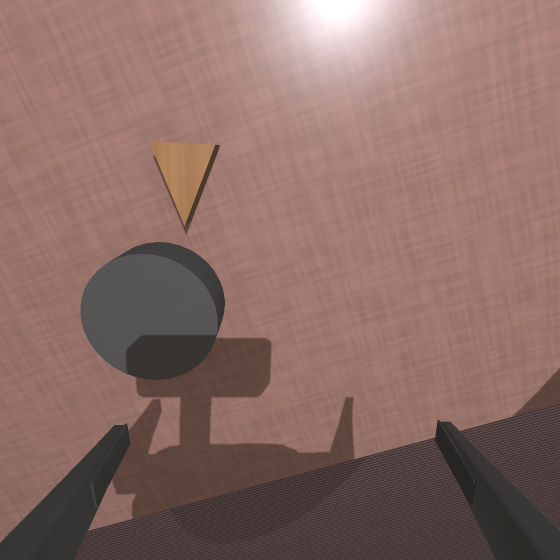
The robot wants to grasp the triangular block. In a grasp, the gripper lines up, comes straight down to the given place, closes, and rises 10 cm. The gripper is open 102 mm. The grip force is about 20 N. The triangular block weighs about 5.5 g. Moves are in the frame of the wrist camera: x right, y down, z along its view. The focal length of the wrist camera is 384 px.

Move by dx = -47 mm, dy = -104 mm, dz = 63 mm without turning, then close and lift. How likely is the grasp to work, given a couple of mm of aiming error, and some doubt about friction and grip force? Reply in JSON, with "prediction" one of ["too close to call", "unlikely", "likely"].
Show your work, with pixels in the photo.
Open fingertips: [84, 172] and [289, 170]
Their height above the table: 5 mm
Way in: clear.
The fingers overlap it by 11 mm from their tips.
Width at the pads: 22 mm
Once gripped, the pads press on it about 20° from head-on.
Weight: about 5.5 g
Center of mass: [186, 171], 0 mm horizontally from the middle of where it's gripped
The pads can hold that.
Answer: {"prediction": "likely"}
